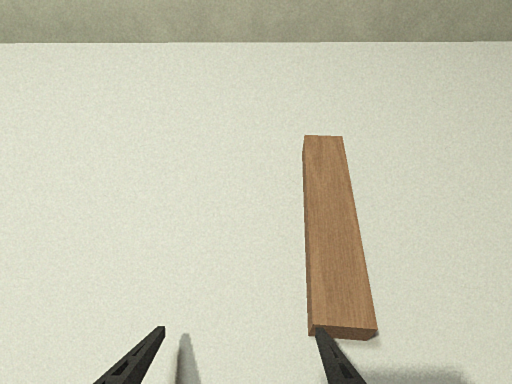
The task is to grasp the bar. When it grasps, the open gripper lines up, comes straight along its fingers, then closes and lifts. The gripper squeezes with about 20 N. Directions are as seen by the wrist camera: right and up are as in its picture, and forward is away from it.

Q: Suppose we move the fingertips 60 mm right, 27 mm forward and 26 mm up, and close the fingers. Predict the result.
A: It's held firmly, and lifts cleanly.

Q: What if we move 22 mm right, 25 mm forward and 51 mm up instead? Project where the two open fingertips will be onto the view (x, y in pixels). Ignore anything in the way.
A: [220, 216] and [347, 216]

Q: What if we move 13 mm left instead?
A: [136, 331] and [286, 332]
